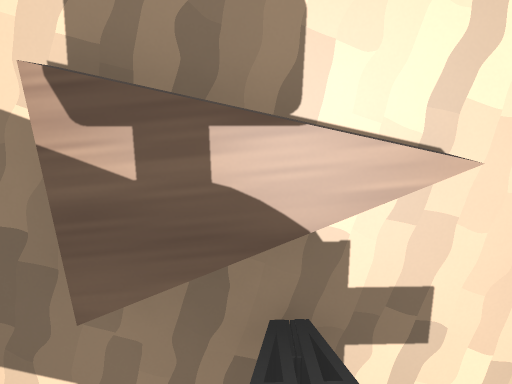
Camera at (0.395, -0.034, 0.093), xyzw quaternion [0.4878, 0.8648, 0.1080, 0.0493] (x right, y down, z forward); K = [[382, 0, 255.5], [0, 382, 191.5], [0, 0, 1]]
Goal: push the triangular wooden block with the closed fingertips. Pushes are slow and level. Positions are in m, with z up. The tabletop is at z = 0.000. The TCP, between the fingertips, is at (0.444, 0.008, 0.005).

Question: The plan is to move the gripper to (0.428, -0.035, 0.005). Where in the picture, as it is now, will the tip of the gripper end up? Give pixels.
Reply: (171, 219)

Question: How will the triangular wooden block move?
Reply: It slides, and turns clockwise by about 25° (seen from above).
